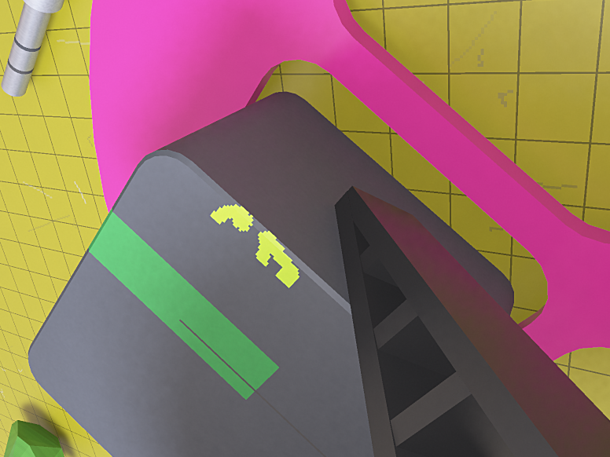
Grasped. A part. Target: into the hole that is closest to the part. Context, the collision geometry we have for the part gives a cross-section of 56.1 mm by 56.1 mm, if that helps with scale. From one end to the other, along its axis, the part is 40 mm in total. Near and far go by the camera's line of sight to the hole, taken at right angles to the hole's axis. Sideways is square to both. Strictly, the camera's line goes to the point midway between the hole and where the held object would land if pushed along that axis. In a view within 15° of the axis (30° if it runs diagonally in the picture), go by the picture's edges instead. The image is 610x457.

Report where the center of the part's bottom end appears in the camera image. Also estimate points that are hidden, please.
[306, 284]
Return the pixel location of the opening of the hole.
[327, 264]
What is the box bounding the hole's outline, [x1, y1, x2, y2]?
[163, 35, 576, 434]
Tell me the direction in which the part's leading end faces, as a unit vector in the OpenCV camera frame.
[0.48, -0.41, 0.77]
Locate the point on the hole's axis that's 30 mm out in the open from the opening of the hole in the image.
[245, 346]
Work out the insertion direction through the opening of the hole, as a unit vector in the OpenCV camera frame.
[0.59, -0.50, 0.63]
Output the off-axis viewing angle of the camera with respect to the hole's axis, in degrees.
42 degrees
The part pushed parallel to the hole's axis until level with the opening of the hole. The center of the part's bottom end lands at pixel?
[327, 263]
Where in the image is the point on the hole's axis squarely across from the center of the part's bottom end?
[306, 285]
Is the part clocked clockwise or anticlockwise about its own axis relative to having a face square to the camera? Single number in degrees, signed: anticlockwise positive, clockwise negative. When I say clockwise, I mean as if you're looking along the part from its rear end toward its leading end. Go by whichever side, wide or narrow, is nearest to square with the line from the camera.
-1
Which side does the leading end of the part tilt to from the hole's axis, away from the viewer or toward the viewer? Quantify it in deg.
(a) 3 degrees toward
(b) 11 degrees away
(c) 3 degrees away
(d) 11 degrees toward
b
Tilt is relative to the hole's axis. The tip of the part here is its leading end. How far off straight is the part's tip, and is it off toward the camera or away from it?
11°, away from the camera
